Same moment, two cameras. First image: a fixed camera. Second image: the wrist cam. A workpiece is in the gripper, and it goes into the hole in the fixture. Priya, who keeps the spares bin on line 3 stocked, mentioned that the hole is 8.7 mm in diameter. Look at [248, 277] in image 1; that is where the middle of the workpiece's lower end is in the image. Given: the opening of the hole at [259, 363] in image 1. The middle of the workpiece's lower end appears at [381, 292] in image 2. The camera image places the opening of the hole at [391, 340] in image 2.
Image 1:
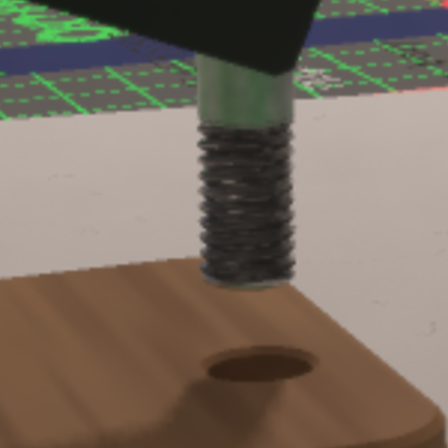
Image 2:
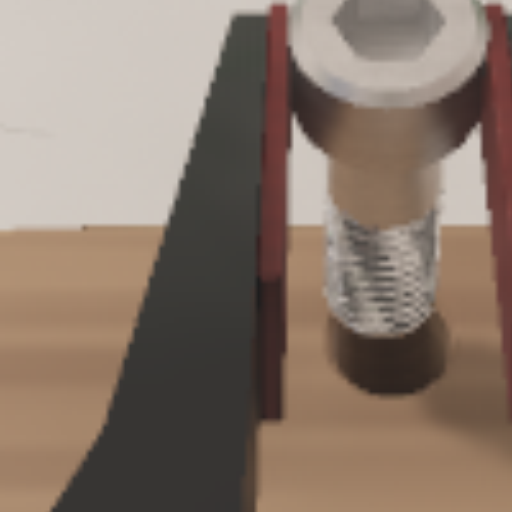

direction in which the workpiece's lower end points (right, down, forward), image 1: [0.00, 0.96, 0.29]
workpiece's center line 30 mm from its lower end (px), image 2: [388, 22]
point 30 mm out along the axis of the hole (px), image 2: [393, 94]
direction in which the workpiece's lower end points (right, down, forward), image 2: [0.02, 0.67, 0.74]
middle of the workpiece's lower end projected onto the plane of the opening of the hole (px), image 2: [381, 345]
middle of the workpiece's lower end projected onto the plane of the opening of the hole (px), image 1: [251, 361]
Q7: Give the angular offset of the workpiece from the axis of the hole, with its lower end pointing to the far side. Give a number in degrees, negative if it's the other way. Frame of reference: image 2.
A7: -1.3
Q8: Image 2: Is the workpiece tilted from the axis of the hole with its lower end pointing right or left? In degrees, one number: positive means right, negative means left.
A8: -0.8
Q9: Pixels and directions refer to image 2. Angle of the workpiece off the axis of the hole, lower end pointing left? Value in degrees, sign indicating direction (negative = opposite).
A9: 0.8
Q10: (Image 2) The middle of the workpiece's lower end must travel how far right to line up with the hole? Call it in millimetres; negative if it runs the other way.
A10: 0.8
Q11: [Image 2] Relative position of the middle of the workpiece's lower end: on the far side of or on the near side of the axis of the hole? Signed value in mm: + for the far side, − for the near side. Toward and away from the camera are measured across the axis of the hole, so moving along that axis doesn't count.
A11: -0.4
